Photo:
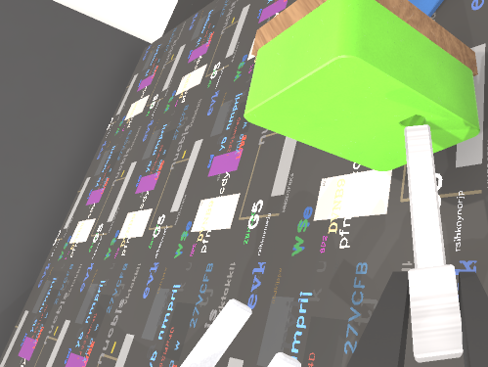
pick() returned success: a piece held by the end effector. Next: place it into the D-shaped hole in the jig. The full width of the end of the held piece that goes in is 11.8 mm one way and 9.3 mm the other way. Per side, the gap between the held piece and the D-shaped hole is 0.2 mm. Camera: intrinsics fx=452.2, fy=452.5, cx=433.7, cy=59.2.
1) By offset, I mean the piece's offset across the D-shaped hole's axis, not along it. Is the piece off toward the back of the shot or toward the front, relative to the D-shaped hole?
Toward the back

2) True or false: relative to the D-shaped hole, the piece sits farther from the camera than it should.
True

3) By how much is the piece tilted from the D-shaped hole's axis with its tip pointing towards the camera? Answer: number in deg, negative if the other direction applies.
-2

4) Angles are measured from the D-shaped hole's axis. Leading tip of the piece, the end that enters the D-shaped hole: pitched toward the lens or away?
Away

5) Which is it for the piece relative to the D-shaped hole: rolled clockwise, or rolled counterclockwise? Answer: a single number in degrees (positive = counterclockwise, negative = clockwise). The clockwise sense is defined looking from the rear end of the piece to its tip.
-39

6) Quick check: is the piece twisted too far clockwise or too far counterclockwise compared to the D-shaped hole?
clockwise

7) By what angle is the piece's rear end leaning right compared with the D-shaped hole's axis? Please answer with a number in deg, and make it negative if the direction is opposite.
3

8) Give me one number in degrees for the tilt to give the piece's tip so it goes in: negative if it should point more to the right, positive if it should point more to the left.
-3°
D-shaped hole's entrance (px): [412, 121]
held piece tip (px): [417, 129]
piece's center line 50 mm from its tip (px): [428, 242]
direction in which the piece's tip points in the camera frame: [-0.11, -0.78, 0.62]
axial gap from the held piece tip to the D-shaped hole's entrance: 2.9 mm
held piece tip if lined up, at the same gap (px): [412, 127]
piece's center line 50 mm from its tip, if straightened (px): [421, 244]
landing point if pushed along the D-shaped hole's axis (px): [417, 123]
